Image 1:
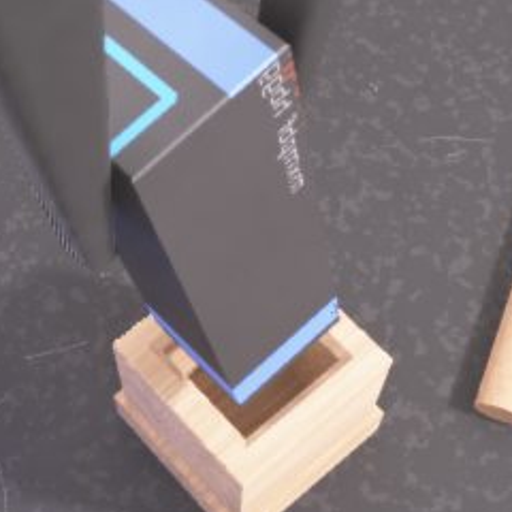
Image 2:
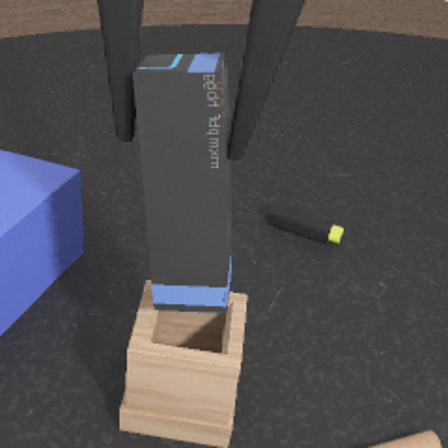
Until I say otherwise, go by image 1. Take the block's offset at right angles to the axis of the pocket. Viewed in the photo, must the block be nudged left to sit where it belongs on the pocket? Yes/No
No
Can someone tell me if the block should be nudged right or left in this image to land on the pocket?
It should be nudged right.
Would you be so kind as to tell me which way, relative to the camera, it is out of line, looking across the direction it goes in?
Away from the camera
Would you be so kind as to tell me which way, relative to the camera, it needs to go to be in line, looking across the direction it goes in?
Toward the camera
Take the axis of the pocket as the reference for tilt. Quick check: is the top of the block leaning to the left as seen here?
Yes.
